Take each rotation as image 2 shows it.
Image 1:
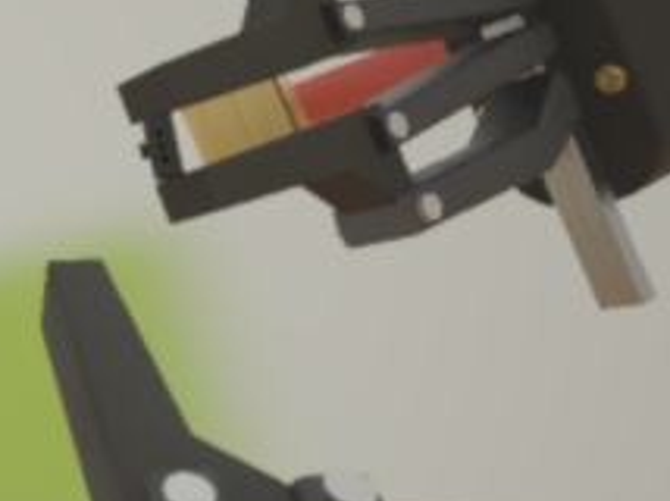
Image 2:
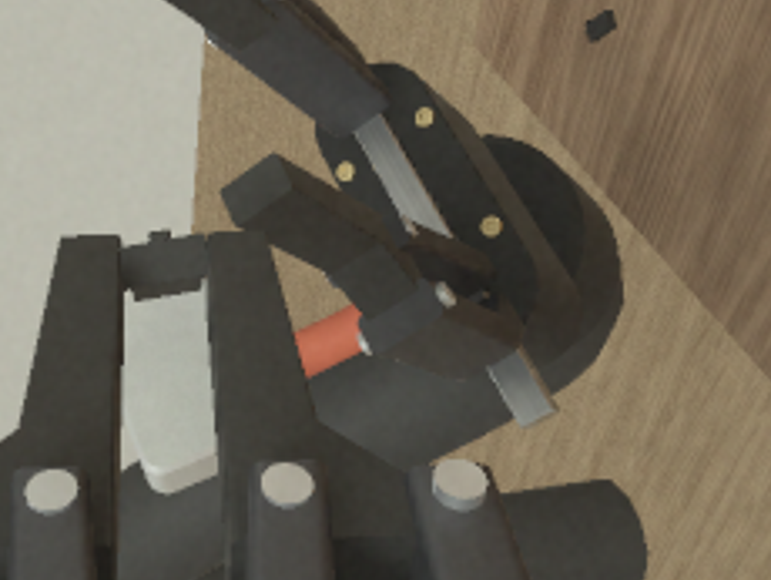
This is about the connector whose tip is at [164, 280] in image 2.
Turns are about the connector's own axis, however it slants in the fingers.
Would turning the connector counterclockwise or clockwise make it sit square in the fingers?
Clockwise
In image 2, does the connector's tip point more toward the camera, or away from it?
Away
